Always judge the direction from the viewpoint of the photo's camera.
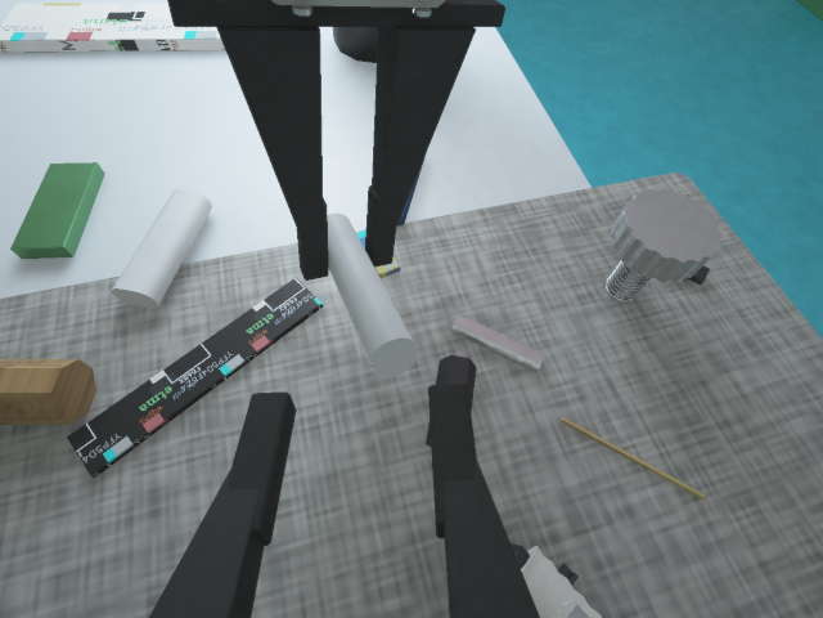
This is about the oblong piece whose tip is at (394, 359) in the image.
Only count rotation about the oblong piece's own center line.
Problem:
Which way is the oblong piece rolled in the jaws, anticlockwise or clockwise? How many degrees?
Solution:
anticlockwise, 15°
